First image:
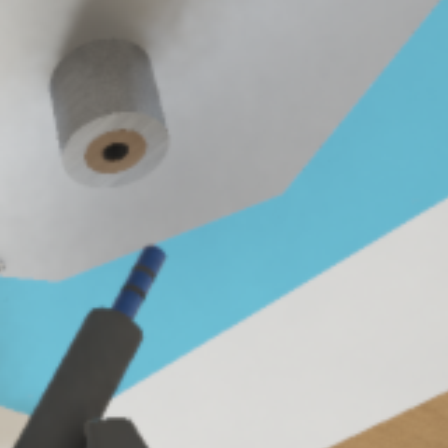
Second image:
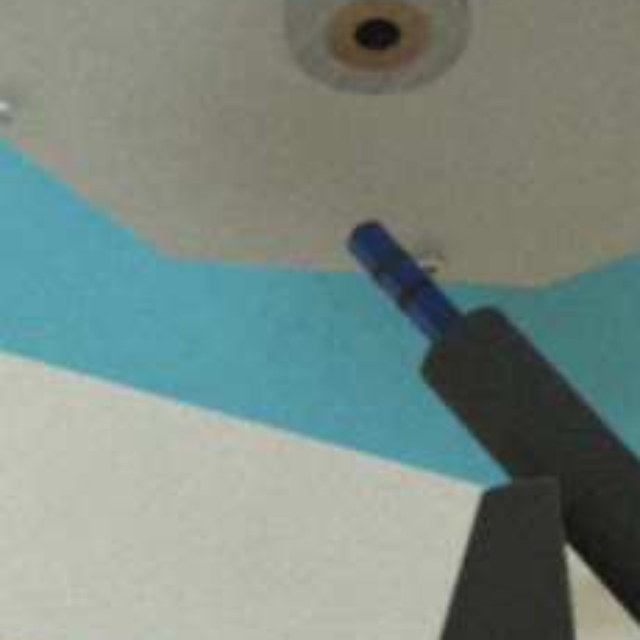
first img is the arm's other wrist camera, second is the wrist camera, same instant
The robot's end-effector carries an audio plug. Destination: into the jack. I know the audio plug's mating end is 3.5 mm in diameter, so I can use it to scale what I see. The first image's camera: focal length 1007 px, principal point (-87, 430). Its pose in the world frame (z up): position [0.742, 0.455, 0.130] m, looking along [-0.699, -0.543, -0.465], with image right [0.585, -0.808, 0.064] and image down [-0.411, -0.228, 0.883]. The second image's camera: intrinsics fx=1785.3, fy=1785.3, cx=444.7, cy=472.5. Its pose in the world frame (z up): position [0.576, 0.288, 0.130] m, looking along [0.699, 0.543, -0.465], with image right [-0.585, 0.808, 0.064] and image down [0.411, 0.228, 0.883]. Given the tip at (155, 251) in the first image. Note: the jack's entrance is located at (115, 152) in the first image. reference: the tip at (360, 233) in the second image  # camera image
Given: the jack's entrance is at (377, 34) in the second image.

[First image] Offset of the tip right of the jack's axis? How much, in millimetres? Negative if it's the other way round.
2.6
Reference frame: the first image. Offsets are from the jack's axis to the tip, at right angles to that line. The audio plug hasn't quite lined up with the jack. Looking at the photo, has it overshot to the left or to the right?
It has overshot to the right.
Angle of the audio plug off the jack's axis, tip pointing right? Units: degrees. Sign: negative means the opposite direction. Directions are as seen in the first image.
32
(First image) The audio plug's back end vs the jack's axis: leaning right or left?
left
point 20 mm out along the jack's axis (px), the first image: (137, 259)
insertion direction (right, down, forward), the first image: [-0.06, -0.88, 0.47]
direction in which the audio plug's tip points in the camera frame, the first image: [0.48, -0.80, 0.36]
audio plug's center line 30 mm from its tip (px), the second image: (591, 488)
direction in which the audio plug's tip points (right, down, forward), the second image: [-0.59, -0.69, 0.42]
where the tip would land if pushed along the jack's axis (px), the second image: (350, 46)
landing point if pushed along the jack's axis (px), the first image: (132, 145)
